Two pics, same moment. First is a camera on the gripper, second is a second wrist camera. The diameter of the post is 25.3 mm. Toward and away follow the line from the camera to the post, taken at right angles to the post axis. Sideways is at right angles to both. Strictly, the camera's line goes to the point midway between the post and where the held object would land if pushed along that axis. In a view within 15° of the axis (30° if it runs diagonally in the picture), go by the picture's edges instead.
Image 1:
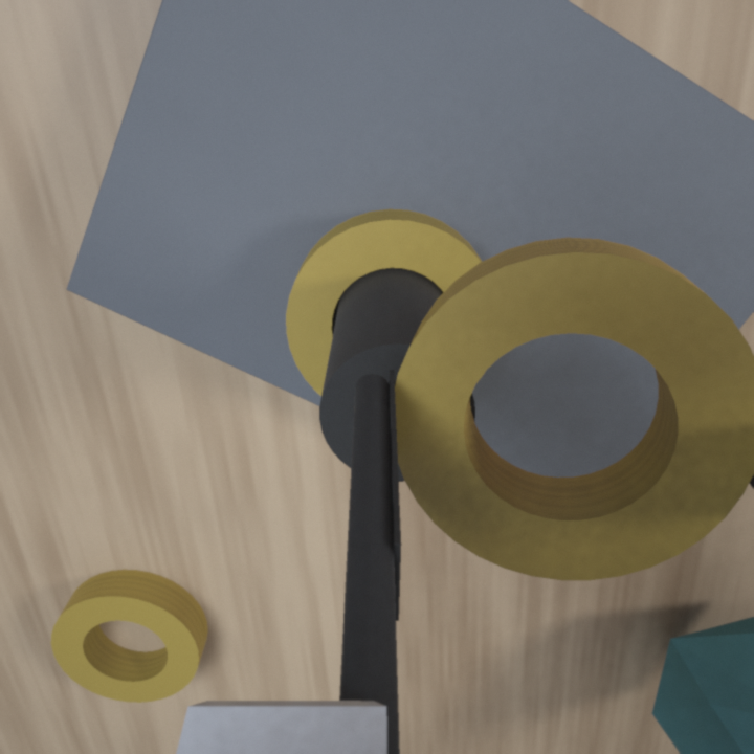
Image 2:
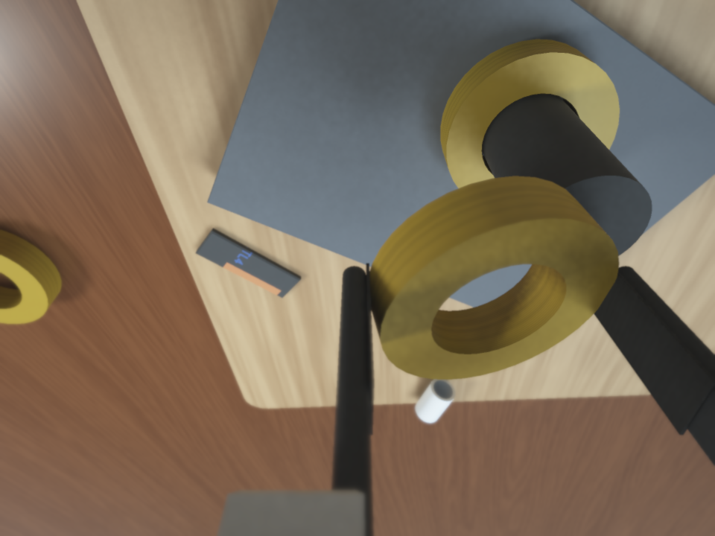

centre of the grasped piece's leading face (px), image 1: (560, 397)
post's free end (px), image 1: (397, 416)
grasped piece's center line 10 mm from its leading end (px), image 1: (566, 425)
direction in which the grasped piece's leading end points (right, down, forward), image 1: [0.20, -0.35, 0.92]
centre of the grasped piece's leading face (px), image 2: (474, 269)
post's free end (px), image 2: (587, 227)
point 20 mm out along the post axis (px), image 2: (631, 294)
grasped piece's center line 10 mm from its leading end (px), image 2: (493, 305)
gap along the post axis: 5.9 mm
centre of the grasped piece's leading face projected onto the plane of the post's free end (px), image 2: (469, 251)
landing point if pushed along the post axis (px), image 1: (551, 380)

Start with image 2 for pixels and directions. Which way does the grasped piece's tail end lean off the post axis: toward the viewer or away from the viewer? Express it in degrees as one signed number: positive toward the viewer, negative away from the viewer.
-9

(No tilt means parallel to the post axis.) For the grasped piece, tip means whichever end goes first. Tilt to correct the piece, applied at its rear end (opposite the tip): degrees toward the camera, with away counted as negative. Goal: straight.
9°

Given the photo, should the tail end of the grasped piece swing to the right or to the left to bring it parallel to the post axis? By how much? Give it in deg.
left, 7 degrees

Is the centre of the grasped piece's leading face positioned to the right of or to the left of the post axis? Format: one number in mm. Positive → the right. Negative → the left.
-23.9

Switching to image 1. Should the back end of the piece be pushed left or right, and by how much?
Right, 9°

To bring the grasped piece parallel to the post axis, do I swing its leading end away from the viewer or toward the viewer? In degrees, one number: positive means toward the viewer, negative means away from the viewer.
7

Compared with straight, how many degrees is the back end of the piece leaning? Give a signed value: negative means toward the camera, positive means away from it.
-7°
